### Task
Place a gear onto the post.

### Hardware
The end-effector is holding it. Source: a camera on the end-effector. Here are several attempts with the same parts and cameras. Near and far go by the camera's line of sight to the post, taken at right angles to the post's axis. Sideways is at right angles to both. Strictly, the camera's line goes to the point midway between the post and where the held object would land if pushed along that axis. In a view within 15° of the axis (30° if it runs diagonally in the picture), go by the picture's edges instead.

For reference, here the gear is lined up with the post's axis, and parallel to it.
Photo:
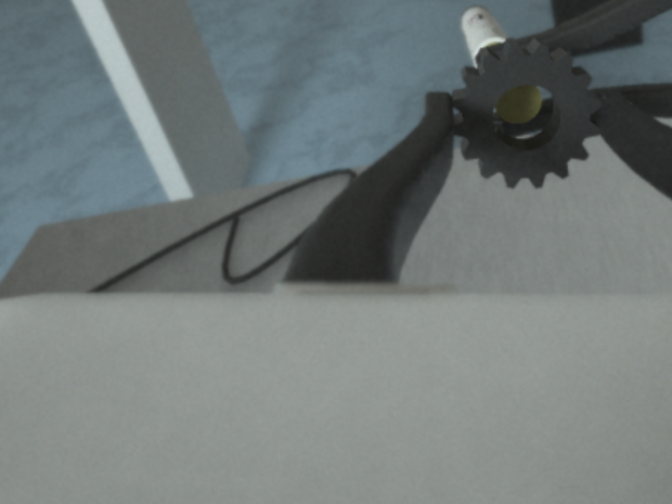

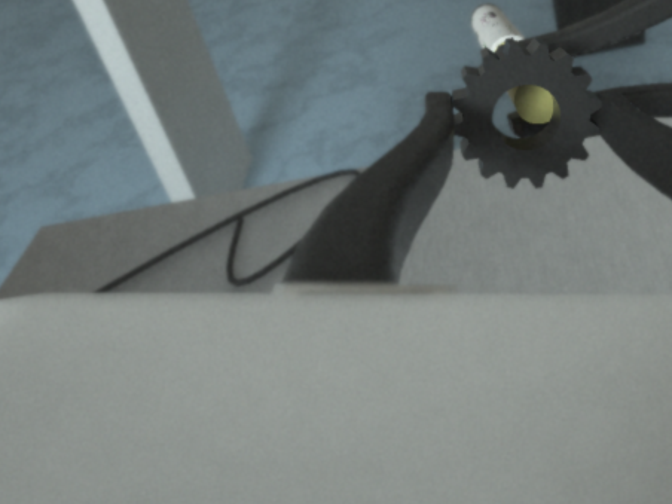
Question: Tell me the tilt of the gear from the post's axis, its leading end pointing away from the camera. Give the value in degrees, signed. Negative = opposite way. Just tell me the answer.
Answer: 0
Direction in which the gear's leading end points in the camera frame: [0.00, -0.20, 0.98]
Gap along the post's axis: 0.14 cm

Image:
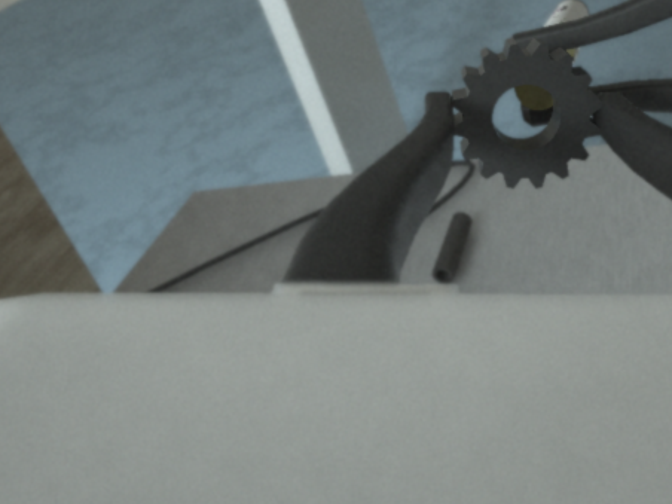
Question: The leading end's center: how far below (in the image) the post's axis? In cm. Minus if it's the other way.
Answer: 0.38
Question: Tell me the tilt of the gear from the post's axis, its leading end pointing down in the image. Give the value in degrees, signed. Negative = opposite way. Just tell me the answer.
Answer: 0
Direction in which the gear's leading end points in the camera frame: [0.00, -0.20, 0.98]
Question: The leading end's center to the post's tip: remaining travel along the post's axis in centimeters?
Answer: Hard to tell when looking along the axis: roughly 0.00 to 1.10 cm. A look from the side would help.

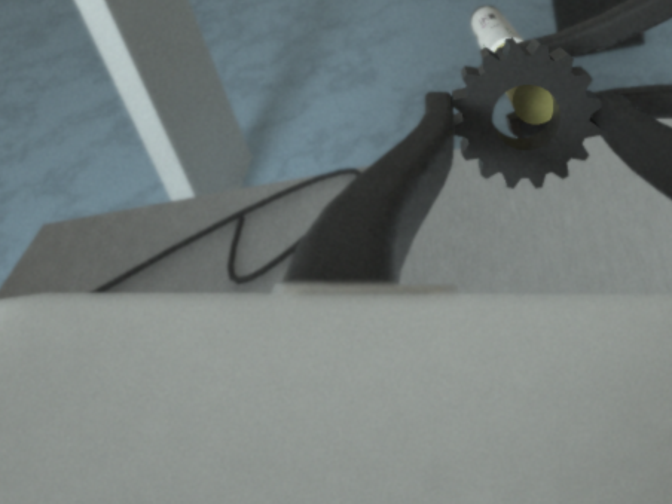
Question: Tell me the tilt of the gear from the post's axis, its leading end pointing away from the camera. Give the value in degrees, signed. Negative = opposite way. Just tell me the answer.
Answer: 0
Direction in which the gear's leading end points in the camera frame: [0.00, -0.20, 0.98]
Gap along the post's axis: 0.56 cm

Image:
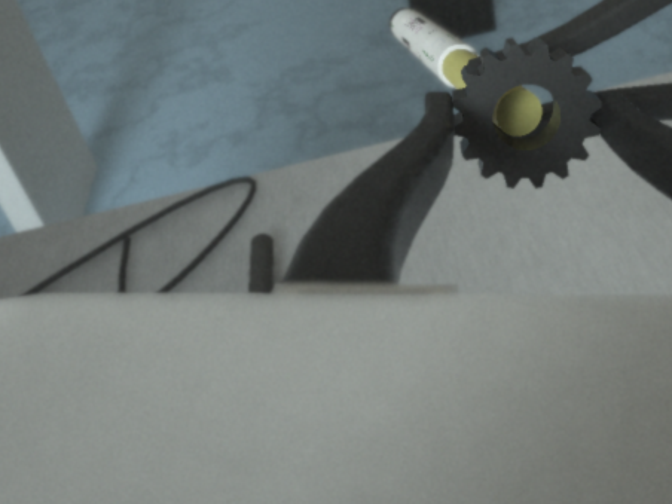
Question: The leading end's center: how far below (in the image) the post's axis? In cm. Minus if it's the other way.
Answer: -0.26
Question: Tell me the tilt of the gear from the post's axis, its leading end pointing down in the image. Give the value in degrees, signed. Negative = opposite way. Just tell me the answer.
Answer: 1
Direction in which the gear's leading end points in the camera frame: [0.00, -0.20, 0.98]
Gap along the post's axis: 0.44 cm

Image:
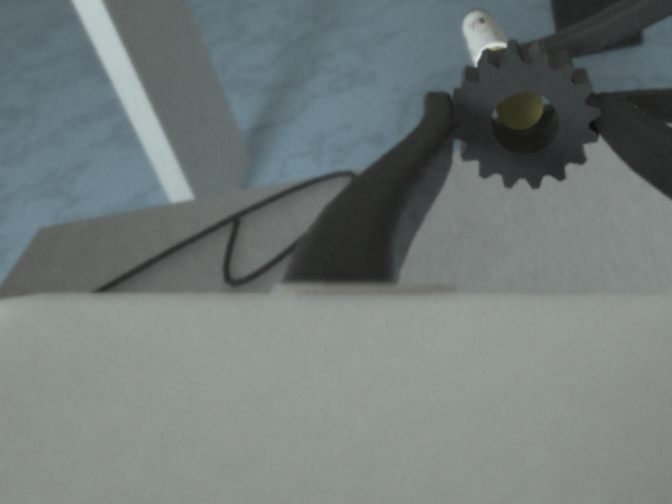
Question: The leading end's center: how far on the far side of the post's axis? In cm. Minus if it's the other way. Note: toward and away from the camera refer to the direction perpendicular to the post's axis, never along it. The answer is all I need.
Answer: -0.16
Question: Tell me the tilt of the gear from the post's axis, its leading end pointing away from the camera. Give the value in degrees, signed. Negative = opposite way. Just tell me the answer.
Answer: -7
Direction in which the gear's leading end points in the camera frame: [0.07, -0.36, 0.93]
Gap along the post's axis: 0.68 cm

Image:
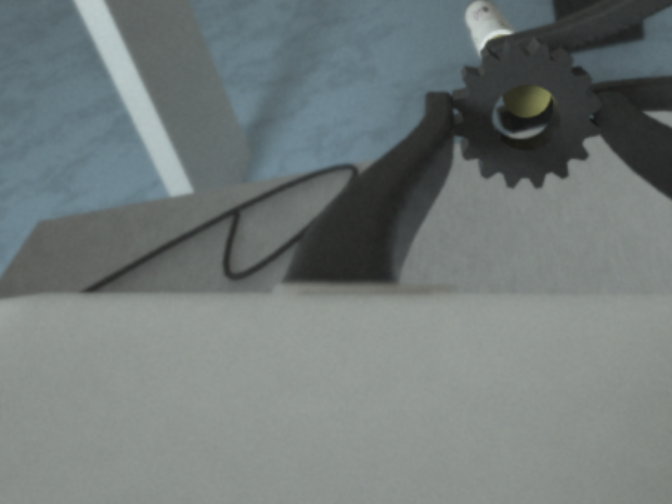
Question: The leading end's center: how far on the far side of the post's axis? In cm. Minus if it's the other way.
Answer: 0.15
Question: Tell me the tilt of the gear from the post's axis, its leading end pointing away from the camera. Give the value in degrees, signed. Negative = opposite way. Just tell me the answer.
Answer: 0
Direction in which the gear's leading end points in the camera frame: [0.00, -0.21, 0.98]
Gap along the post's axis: 0.28 cm

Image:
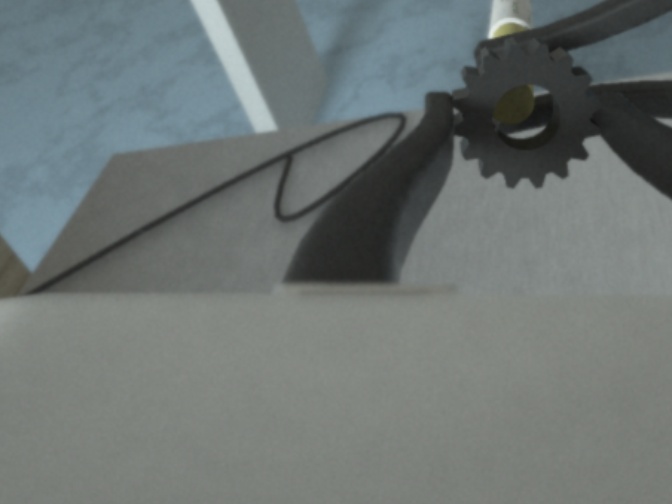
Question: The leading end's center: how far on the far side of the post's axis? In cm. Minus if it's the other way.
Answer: 0.04
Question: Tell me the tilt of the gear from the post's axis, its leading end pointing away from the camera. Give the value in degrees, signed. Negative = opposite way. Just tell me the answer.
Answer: 6
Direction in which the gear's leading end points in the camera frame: [0.00, -0.20, 0.98]
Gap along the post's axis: 0.26 cm
